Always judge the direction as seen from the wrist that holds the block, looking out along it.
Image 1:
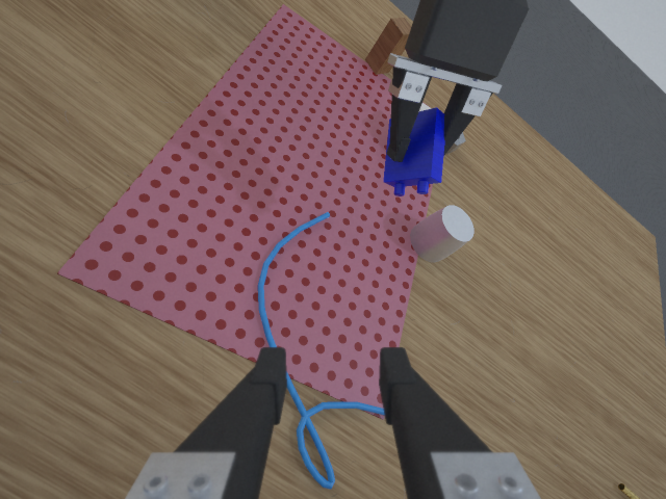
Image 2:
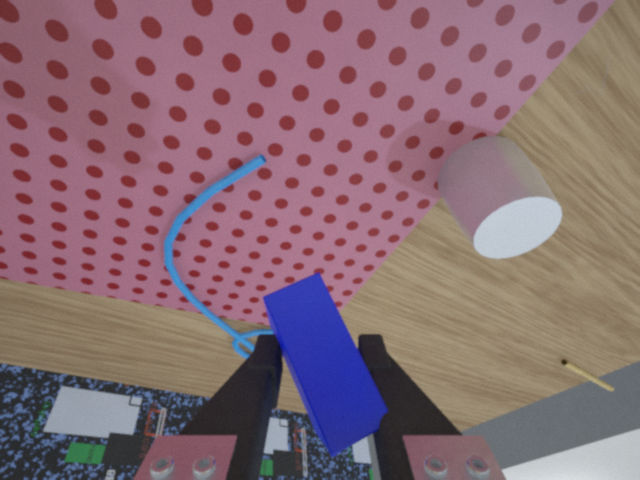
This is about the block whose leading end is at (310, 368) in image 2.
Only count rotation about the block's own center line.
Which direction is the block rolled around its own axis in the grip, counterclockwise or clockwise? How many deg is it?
26 degrees counterclockwise
